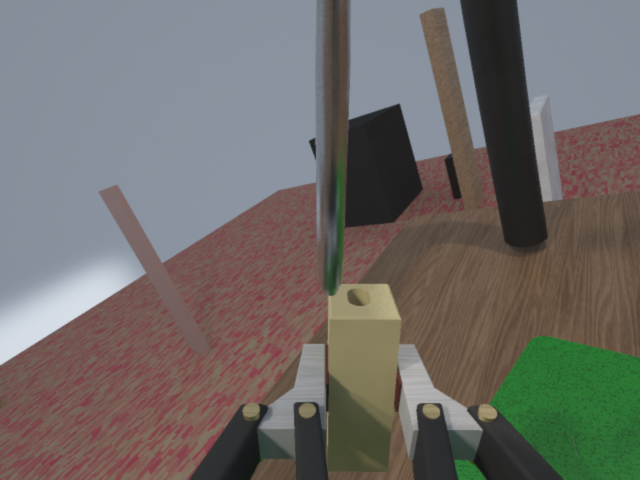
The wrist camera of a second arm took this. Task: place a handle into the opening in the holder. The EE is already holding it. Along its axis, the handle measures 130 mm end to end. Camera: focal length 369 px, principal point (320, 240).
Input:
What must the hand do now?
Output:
Swing the handle's back end 12 degrees further from the camera, pivoting on its leading end. Move the handle 7.6 mm to the right and 33.6 mm further from the camera. Then slide it straight in.
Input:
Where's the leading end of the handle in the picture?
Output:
(329, 287)
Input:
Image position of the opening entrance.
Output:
(358, 296)
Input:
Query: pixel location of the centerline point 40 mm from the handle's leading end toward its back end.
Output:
(332, 96)
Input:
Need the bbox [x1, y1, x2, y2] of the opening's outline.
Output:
[347, 288, 370, 305]
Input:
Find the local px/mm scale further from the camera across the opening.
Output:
1.5
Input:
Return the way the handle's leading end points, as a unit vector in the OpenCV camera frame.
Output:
[0.00, 0.85, 0.53]
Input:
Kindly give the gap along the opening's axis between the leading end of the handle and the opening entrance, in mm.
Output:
20.4 mm
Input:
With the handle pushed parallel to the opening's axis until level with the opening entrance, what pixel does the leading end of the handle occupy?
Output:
(329, 363)
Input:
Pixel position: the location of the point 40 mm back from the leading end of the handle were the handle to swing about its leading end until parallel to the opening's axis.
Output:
(332, 92)
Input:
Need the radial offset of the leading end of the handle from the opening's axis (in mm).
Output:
34.5 mm
